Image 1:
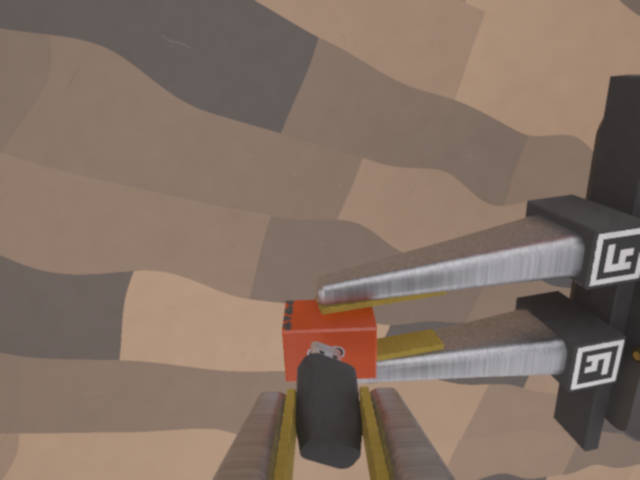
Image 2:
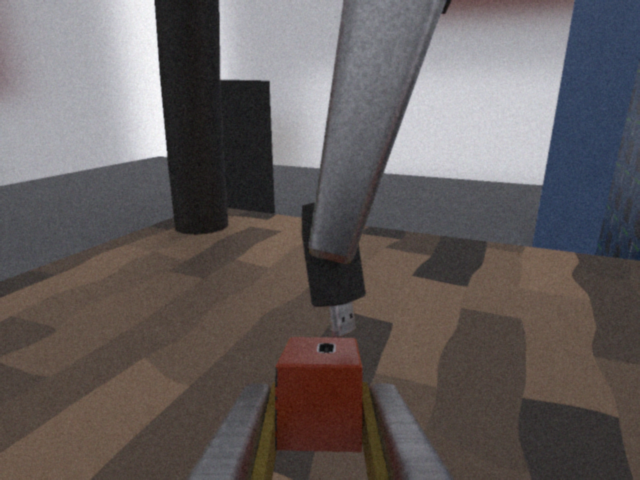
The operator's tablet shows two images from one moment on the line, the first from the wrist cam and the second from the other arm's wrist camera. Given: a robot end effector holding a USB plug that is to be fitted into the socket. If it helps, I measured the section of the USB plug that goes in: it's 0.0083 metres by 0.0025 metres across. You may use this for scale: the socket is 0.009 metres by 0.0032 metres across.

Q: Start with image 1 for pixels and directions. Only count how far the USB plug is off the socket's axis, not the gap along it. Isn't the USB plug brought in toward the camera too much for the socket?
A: Yes

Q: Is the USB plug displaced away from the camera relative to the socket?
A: No

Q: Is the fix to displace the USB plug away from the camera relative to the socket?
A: Yes

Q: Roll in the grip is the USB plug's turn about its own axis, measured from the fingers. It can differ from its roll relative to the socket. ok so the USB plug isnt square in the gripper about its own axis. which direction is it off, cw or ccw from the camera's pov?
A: cw

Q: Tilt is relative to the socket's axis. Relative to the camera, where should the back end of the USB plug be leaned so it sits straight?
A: Toward the camera

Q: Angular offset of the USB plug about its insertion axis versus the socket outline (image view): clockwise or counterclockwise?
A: clockwise
